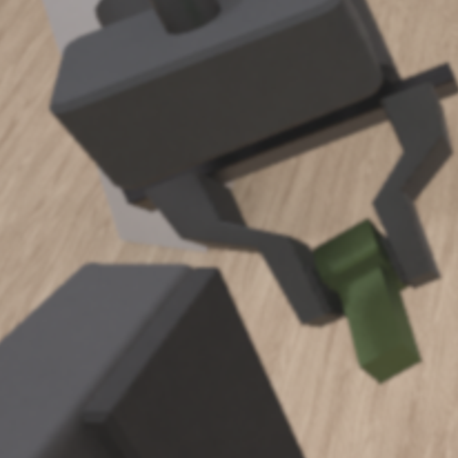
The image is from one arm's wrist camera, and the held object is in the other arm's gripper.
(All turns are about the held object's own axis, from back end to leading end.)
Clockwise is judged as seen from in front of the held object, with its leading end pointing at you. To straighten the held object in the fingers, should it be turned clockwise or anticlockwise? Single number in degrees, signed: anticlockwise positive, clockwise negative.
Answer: -9
